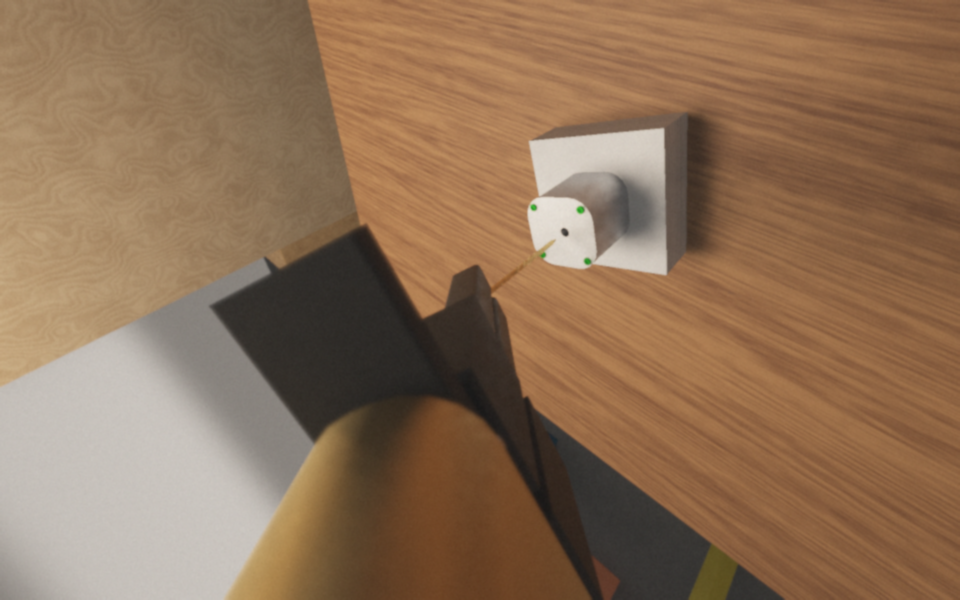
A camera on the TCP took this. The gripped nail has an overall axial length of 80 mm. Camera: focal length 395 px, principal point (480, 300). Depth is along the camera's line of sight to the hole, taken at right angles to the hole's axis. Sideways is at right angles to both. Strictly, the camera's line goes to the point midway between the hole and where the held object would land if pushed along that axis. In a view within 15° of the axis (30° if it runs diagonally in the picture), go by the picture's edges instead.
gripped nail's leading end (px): (555, 239)
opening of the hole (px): (564, 232)
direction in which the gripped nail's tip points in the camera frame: [0.66, -0.53, 0.53]
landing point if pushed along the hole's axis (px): (563, 233)
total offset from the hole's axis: 1.1 mm
